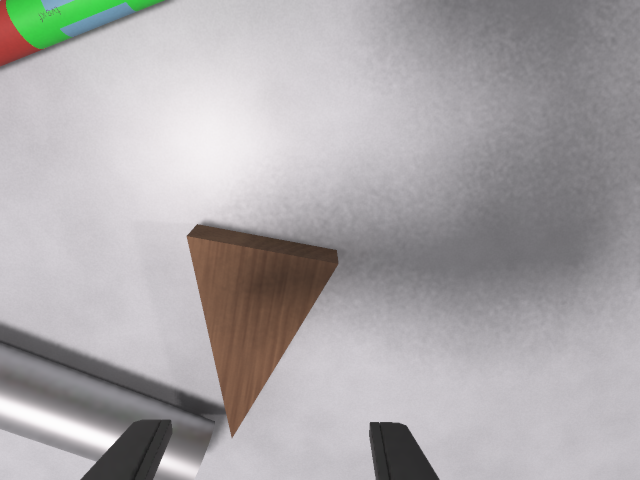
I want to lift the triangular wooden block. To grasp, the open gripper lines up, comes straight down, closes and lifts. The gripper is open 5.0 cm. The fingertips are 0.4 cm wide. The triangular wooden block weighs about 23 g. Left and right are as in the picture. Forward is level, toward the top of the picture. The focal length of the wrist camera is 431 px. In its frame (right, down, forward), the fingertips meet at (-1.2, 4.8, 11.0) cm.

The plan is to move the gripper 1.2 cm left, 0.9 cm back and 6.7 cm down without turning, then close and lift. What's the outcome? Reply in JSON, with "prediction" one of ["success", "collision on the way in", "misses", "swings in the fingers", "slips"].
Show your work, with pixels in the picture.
Open fingertips: (197, 321) and (320, 323)
Their height above the table: 0.9 cm
Way in: clear.
The fingers overlap it by 0.6 cm from their tips.
Width at the pads: 3.6 cm
Once gripped, the pads press on it about 20° from head-on.
Weight: about 23 g
Center of mass: (254, 311), 0.4 cm horizontally from the middle of where it's gripped
The pads can hold that.
Answer: {"prediction": "success"}

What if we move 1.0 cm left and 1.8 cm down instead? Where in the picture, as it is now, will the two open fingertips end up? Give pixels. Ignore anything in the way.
(158, 379) and (329, 381)
